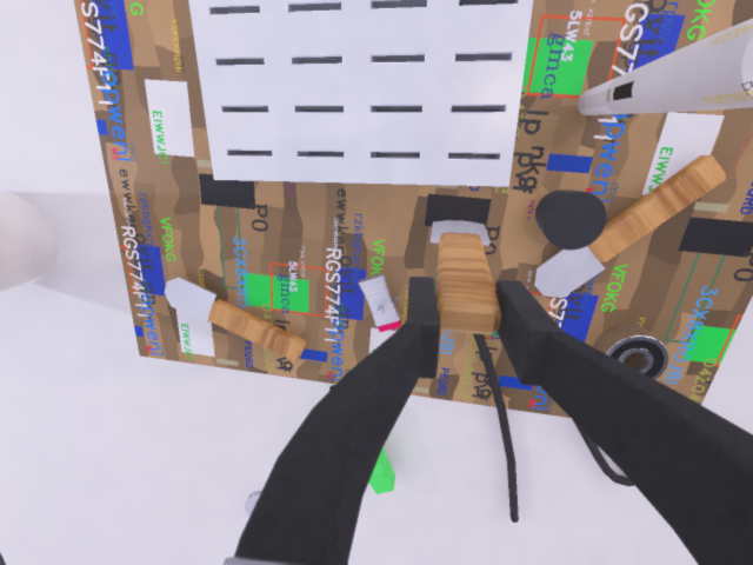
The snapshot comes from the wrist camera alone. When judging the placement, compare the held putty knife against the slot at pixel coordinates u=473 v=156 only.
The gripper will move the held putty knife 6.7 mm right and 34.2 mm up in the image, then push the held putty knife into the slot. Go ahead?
Not yet. Swing the held putty knife's rear end 2 degrees right and 2 degrees up in the image, pivoting on its tip. Then make that move, and slide it straight in.
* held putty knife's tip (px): [457, 221]
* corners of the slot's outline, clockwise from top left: [448, 153], [500, 153], [499, 159], [447, 158]
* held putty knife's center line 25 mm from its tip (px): [458, 233]
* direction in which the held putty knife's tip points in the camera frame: [0.17, -0.39, 0.91]

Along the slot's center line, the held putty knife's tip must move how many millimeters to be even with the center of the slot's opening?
Hard to tell when looking along the axis: probably 6 to 30 mm. A look from the side would settle it.
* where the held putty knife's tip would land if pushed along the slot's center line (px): [456, 218]
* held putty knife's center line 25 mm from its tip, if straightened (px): [461, 231]
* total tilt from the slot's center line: 3 degrees
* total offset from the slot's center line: 34.9 mm
